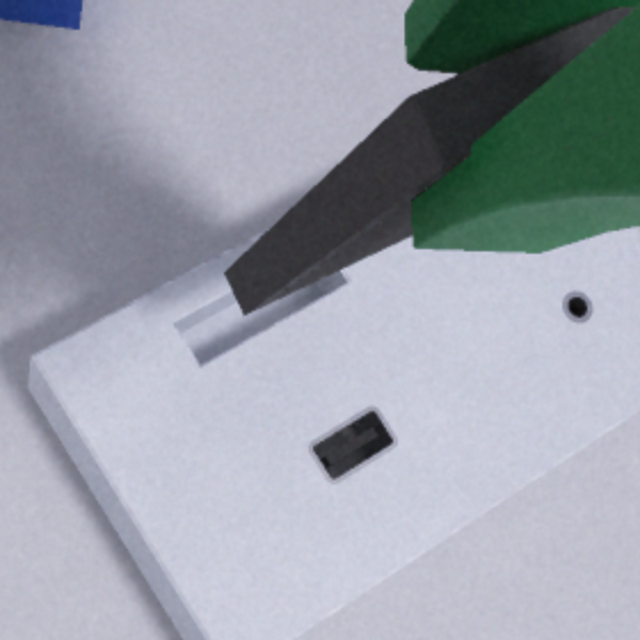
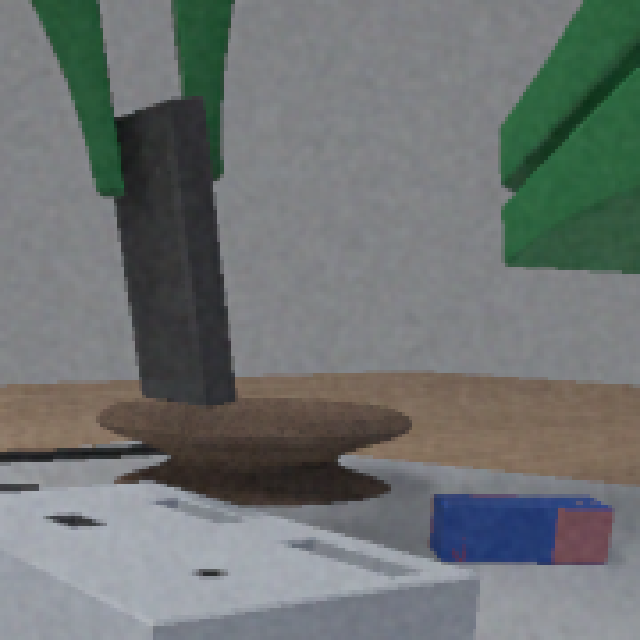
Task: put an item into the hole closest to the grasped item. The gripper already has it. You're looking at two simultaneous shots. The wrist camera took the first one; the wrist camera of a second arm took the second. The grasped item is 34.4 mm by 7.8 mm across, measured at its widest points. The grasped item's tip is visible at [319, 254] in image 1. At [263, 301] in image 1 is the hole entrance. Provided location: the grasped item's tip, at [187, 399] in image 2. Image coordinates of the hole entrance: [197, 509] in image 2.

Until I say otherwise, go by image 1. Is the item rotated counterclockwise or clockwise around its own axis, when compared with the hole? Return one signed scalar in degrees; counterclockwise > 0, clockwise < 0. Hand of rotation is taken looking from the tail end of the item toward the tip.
-3.6
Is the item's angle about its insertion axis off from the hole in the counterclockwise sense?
No.
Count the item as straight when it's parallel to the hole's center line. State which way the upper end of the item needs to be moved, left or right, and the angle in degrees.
Left, 4.0 degrees
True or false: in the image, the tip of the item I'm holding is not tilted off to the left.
False
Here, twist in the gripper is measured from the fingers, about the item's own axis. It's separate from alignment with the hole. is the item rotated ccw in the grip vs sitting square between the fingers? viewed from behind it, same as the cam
yes
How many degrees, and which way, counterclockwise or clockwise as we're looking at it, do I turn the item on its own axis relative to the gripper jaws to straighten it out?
24.5 degrees clockwise
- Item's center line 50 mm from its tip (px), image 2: [158, 168]
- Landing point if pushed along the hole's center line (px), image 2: [186, 510]
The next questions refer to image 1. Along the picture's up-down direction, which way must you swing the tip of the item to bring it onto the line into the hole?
Downward
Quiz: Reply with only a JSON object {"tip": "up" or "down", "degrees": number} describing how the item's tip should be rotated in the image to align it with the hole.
{"tip": "down", "degrees": 7.8}
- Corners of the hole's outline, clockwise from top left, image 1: [174, 321], [323, 240], [348, 281], [200, 364]
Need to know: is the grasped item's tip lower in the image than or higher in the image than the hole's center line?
Lower
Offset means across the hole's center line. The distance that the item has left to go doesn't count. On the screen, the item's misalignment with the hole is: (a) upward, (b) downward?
(b) downward
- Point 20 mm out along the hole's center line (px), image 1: [295, 255]
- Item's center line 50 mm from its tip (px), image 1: [494, 121]
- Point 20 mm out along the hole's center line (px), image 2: [198, 426]
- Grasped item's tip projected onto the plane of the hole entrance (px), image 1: [273, 314]
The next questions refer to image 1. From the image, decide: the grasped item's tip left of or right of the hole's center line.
Right
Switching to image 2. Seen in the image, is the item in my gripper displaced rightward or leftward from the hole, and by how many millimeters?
Leftward, 2.8 mm
